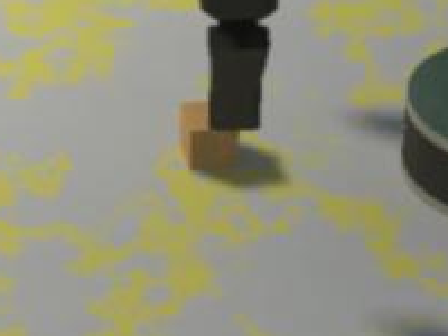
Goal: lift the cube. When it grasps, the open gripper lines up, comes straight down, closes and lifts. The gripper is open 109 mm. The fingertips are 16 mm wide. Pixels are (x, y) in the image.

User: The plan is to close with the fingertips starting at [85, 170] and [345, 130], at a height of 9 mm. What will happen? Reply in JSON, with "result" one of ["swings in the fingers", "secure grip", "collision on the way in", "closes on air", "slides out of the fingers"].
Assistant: {"result": "secure grip"}
